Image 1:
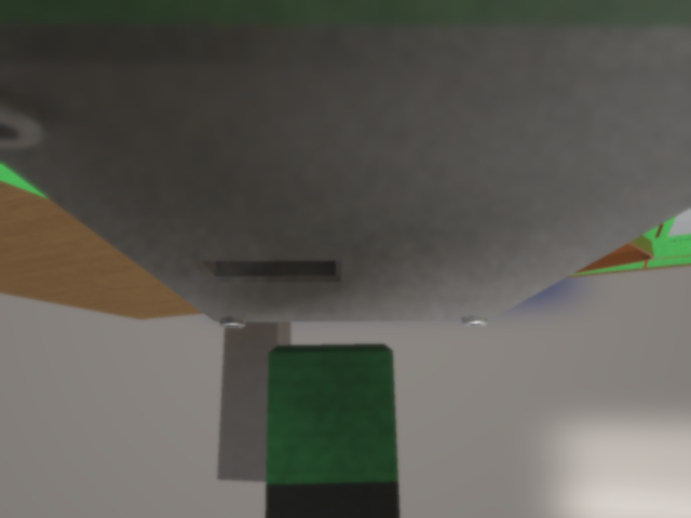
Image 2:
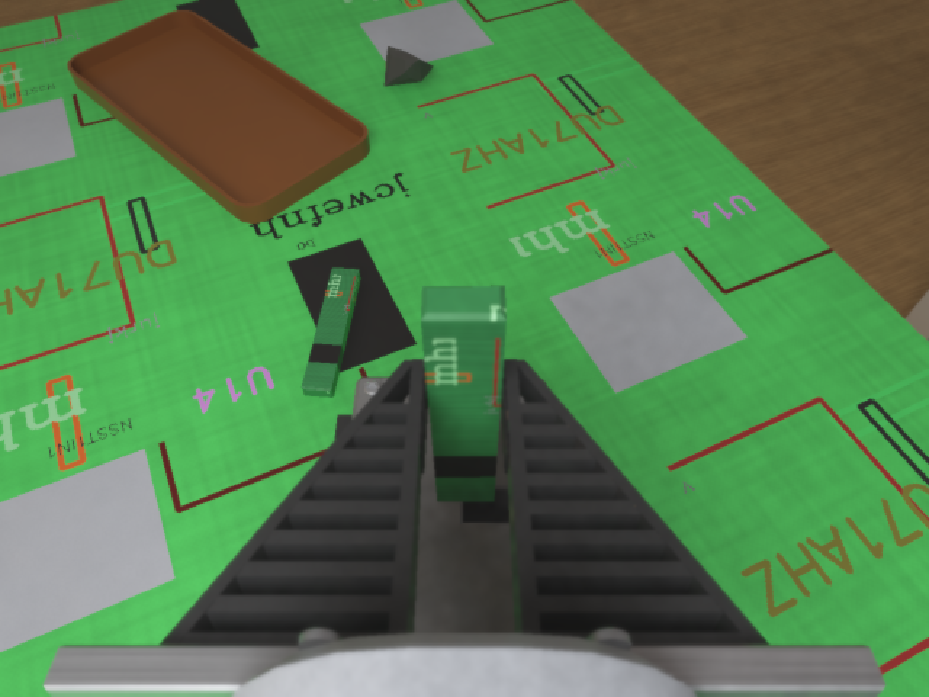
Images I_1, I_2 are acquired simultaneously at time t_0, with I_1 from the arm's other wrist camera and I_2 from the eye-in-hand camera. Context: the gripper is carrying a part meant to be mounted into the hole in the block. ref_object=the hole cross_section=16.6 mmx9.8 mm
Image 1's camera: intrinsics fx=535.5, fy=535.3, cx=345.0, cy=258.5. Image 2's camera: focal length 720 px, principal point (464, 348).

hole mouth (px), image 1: (271, 272)
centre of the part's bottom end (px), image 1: (331, 347)
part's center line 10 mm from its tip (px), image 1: (332, 430)
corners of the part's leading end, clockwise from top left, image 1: (277, 345), (383, 343), (379, 348), (282, 350)
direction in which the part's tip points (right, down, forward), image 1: [-0.02, -0.96, 0.27]
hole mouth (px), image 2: (493, 504)
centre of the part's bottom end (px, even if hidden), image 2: (465, 488)
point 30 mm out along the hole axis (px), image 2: (497, 453)
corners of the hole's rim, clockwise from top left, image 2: (463, 488), (523, 488), (525, 522), (463, 521)
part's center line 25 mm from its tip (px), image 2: (465, 444)
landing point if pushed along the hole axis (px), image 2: (465, 503)
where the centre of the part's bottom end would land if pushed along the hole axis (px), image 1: (330, 272)
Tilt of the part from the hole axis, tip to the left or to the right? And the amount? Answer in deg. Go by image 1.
0°
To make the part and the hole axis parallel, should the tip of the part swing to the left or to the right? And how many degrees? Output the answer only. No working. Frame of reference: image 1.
0°
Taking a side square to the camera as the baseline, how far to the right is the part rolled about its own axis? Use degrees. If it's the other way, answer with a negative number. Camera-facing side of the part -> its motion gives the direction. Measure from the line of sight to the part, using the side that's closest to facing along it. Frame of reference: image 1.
0
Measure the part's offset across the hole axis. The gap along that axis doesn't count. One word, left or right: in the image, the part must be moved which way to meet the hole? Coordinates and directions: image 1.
left
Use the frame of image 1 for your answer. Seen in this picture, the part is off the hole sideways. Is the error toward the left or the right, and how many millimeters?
Toward the right, 7.6 mm
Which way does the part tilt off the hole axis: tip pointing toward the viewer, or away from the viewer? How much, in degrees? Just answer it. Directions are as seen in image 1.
0°
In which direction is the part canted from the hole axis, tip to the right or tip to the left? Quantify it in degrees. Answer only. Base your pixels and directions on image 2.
0°
